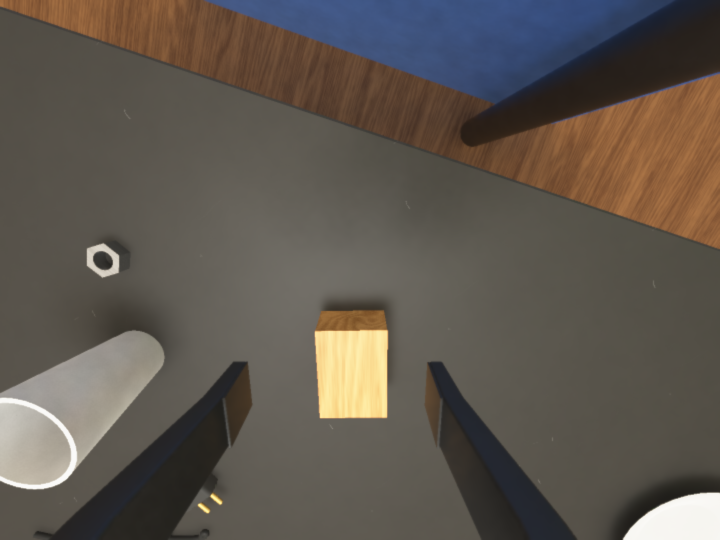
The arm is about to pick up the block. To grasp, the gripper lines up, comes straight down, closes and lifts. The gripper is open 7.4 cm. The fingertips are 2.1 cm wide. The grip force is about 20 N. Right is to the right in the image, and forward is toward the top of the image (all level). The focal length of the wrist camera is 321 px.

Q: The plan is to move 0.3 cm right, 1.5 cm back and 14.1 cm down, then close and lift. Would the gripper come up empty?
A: Yes

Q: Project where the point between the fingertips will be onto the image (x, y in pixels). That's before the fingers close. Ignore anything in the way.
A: (353, 299)

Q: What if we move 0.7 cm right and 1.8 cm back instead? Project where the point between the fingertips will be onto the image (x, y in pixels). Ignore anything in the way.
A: (355, 419)

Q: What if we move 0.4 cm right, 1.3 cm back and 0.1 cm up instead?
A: (348, 411)

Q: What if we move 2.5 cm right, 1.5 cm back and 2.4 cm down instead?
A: (391, 380)

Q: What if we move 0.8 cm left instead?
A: (317, 383)
